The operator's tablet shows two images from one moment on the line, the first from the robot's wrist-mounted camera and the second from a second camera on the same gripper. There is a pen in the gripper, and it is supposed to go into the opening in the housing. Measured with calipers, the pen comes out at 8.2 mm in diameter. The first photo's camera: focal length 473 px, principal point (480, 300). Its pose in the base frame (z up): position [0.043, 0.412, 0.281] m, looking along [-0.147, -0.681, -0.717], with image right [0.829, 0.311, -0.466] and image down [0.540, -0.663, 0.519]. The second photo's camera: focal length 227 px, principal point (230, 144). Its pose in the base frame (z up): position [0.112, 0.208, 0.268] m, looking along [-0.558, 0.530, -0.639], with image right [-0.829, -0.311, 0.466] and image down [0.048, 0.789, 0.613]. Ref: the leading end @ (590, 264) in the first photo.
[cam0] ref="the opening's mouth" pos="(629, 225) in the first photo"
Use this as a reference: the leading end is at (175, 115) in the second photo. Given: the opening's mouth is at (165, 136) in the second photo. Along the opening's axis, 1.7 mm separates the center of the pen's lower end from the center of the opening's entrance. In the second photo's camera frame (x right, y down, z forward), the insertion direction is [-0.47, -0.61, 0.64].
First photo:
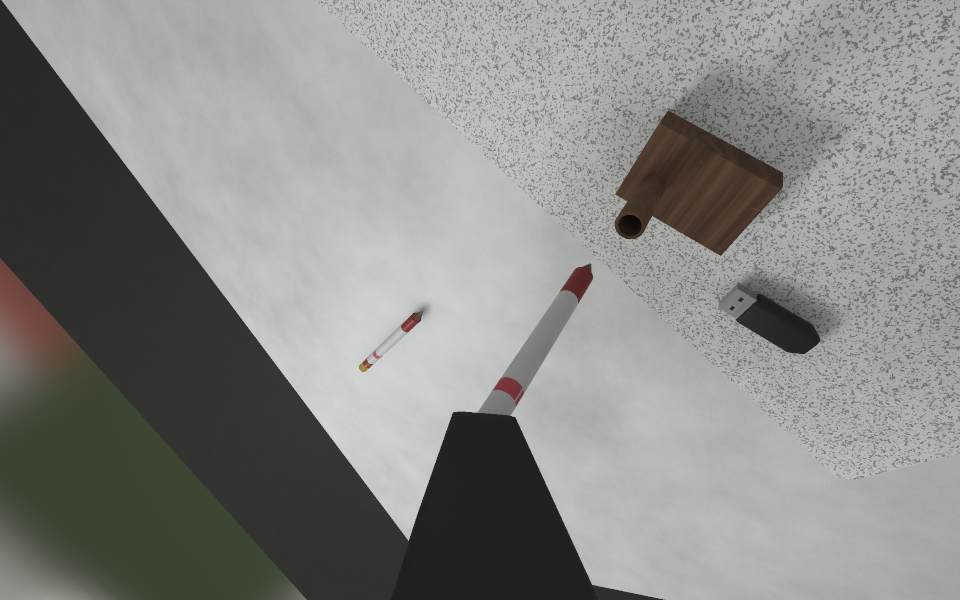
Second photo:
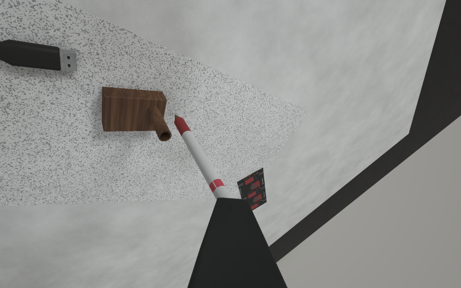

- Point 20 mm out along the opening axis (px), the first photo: (616, 248)
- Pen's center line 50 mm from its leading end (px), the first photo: (546, 333)
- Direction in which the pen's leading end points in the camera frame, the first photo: [0.47, -0.52, 0.72]
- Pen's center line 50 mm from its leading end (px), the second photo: (197, 153)
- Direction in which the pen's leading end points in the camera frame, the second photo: [-0.47, -0.61, 0.64]
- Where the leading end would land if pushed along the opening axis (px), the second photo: (174, 113)
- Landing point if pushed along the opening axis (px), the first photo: (591, 262)
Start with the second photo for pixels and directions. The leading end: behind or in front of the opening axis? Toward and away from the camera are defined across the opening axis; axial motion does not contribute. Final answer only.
In front
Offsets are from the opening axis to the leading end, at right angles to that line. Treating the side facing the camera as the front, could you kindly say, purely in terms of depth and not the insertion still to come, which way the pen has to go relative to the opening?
Toward the back
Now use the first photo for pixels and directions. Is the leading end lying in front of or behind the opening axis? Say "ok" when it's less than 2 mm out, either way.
Behind
